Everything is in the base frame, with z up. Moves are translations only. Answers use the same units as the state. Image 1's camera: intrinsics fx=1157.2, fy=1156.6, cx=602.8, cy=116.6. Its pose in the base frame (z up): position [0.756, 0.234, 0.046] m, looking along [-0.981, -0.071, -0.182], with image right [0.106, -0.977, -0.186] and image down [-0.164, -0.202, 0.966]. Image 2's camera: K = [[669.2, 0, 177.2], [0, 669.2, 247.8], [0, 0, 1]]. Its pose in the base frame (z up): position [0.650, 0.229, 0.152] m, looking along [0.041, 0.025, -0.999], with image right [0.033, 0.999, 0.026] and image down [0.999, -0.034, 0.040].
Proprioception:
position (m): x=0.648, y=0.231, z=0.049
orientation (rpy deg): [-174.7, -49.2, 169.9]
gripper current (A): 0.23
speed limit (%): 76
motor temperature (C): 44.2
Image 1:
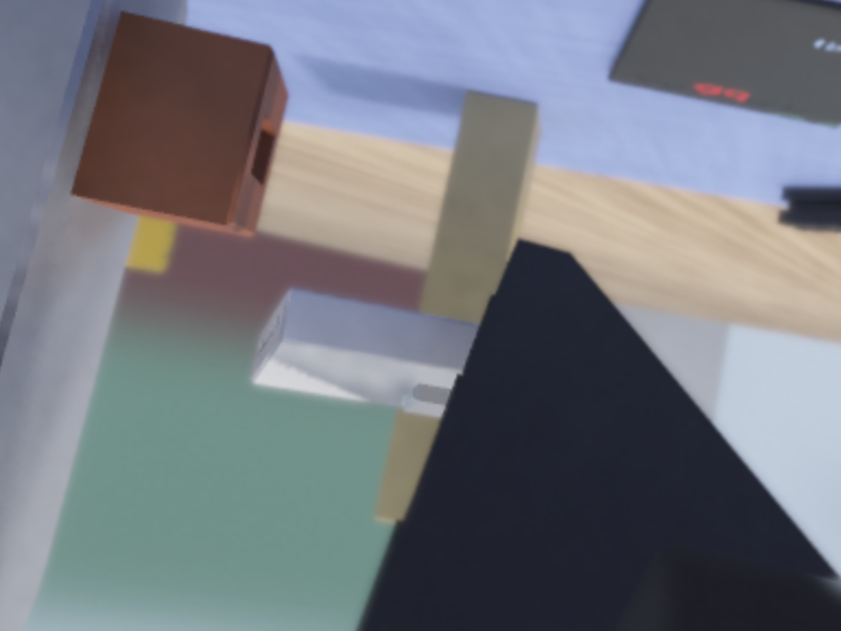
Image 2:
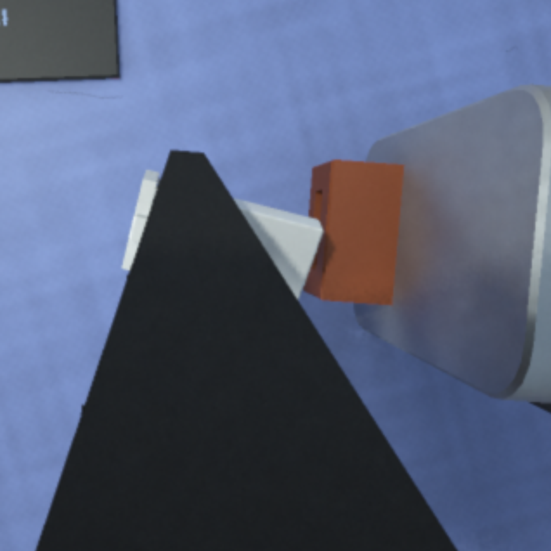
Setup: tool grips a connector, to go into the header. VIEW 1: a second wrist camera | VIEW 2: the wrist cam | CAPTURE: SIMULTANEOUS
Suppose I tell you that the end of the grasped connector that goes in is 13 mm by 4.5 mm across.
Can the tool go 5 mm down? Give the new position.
x=0.648, y=0.231, z=0.044
